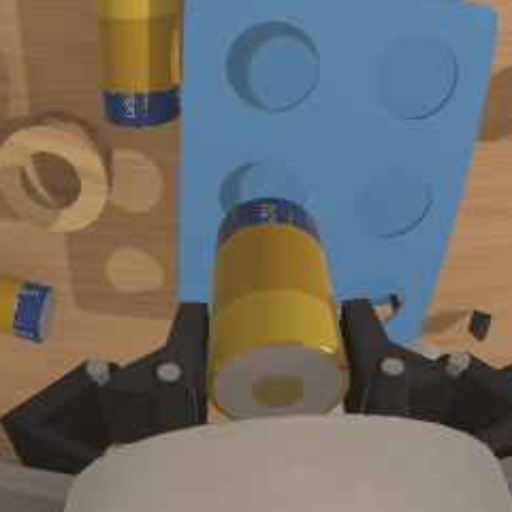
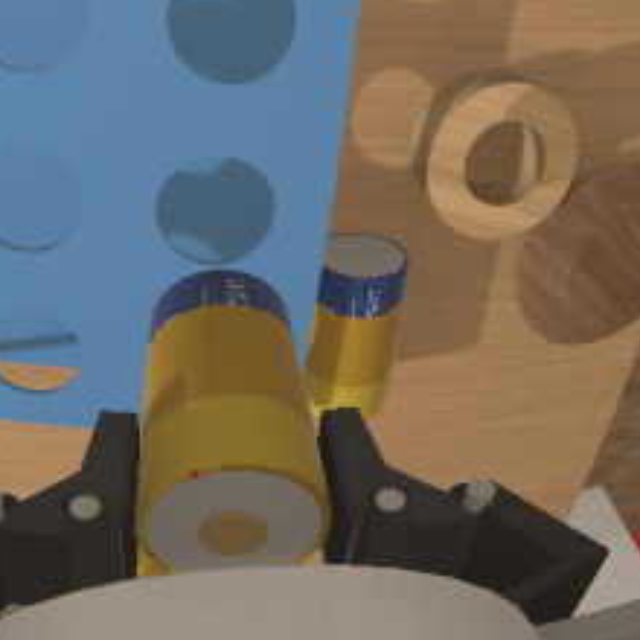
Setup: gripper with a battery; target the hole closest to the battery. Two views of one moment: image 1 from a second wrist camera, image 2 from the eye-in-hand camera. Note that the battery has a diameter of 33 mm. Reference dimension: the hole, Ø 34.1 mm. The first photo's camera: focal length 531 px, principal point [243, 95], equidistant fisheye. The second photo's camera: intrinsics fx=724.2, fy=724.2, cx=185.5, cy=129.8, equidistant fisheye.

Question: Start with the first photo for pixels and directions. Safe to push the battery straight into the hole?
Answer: Not yet. Shift the battery 1.4 mm left and 9.6 mm away from the camera. Then slide it straight in.
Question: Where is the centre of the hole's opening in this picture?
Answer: [261, 199]
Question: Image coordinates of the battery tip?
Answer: [267, 241]
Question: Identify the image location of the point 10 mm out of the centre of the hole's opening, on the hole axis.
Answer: [262, 212]
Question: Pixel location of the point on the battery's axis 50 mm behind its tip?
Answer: [275, 355]
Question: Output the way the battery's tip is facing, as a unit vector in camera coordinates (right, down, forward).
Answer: [0.00, -0.33, 0.94]
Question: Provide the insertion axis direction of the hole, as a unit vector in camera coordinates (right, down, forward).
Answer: [0.00, -0.33, 0.94]
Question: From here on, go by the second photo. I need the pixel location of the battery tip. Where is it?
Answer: [219, 328]
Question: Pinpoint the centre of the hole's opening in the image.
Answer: [216, 212]
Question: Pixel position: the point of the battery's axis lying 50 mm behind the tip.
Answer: [230, 484]
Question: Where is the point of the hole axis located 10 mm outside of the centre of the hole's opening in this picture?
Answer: [217, 228]
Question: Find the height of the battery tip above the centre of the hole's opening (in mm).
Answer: 43.2 mm
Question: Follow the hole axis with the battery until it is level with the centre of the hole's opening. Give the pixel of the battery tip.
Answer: [213, 242]
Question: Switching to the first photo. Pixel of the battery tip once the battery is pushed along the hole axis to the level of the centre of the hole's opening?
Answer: [263, 177]
